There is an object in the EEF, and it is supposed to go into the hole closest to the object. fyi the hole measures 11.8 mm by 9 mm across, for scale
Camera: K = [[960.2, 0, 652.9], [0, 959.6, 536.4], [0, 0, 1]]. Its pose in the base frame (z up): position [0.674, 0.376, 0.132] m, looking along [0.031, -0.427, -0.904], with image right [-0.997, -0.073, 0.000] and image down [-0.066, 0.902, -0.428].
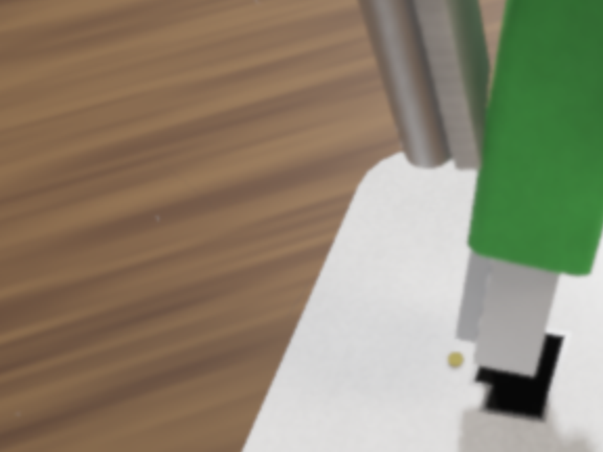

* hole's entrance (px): (525, 371)
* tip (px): (506, 335)
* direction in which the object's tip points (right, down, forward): [-0.29, 0.60, 0.74]
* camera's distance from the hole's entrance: 11.4 cm
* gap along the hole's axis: 6.2 mm
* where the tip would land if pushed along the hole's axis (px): (513, 368)
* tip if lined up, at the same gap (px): (519, 339)

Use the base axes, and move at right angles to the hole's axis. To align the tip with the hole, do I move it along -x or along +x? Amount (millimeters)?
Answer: 1.5 mm -x

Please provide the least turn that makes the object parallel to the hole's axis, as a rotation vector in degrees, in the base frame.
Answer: [-14, 16, 0]

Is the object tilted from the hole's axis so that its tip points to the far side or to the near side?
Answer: near side

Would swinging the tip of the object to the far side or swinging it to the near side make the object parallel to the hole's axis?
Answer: far side

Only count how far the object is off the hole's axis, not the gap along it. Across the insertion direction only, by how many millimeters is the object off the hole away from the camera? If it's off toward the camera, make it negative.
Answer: +0.7 mm

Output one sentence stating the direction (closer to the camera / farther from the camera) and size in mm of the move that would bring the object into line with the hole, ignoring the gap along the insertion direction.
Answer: Move it 0.7 mm closer to the camera.

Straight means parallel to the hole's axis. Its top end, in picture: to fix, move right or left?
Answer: left

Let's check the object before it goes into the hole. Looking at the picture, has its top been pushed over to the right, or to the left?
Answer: Right

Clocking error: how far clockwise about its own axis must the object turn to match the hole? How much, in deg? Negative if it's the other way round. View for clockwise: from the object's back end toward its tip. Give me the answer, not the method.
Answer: 11

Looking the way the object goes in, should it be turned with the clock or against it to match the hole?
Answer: With it
